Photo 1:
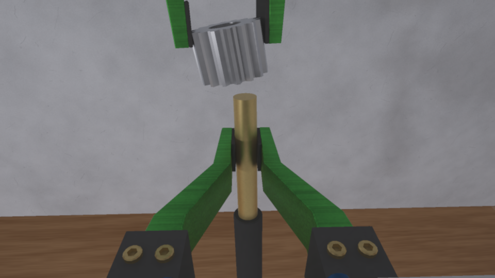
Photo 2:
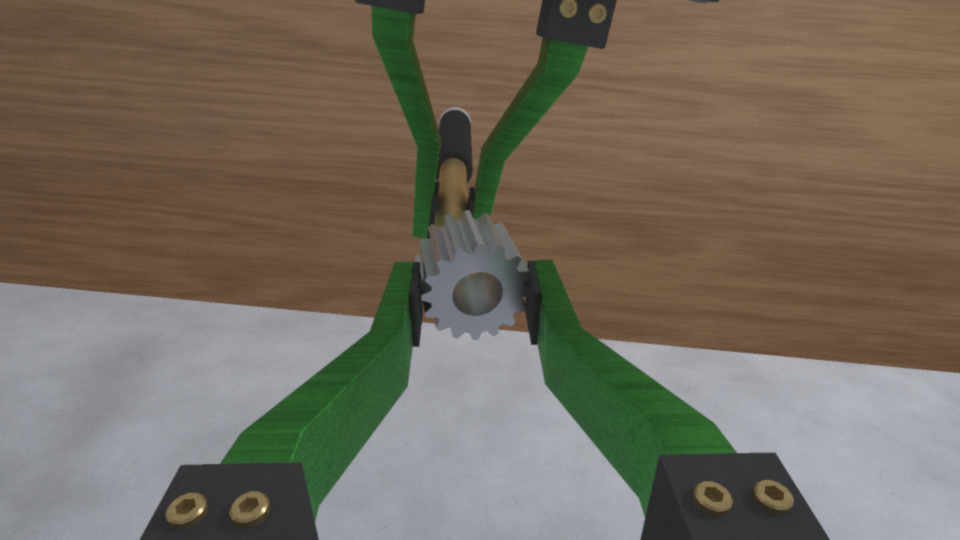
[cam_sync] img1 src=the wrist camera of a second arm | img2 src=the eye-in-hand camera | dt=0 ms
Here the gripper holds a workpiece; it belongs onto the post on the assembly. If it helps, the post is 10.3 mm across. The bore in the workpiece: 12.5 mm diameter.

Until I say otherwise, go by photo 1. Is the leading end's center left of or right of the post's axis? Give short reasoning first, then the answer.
Leading end at (234, 75), post at (244, 96)
Gap along the axis ≈ 10.0 mm
Pushed straight on, it lands at (235, 99)
Its miss has a component of 9.3 px left
Scale that way ≈ 2.35 px/mm
Offset = 9.3 / 2.35 = 4.0 mm
So: Left

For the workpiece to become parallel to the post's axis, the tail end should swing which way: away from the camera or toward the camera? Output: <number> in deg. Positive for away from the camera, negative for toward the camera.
2

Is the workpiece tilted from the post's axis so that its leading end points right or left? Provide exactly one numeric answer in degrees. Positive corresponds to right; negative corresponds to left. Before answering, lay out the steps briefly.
Leading end at (234, 75)
10 mm back along its center line: (229, 50)
If it were straight, that would be at (233, 49)
The difference has a component of 3.9 px left
At about 2.56 px/mm, that's 3.9 / 2.56 = 1.5 mm
Its tail end leans asin(1.5 / 10) = 9° that way, so its leading end points right
So: 9

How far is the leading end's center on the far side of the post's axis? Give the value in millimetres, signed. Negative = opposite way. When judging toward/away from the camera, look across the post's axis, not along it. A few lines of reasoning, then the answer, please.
Photo 1: leading end at (234, 75), post at (244, 96)
Photo 2: leading end at (465, 256), post at (450, 247)
Let g be the gap along the axis, d the offset away from photo 1's camera, and s the offset to the right in photo 1
s ≈ -4.0 mm
In photo 1 it looks 8.6 mm out along the axis: 0.95 g + 0.3 d + 0.01 s = 8.6
In photo 2 it looks 2.3 mm out along the axis: 0.47 g + 0.88 d - 0.09 s = 2.3
Solving: g = 10.1 mm, d = -3.2 mm
So: -3.2
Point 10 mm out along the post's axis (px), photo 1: (244, 73)
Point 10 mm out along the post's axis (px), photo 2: (449, 264)
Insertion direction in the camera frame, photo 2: [-0.03, -0.50, 0.87]
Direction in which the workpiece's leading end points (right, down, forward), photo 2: [-0.18, -0.49, 0.85]
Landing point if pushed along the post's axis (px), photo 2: (465, 240)

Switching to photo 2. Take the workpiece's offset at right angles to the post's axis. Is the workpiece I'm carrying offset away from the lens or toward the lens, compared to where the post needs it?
It's offset toward the lens.

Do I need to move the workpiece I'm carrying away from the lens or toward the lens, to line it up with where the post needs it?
I need to move it away from the lens.
